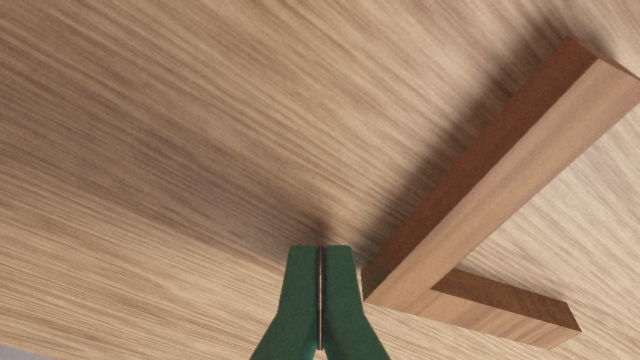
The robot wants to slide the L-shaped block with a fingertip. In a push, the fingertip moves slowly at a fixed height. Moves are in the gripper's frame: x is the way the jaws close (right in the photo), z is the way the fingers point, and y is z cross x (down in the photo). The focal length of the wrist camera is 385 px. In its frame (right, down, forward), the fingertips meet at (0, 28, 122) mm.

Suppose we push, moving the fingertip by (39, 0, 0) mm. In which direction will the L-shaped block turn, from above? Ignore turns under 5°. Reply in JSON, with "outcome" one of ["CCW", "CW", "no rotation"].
{"outcome": "CCW"}
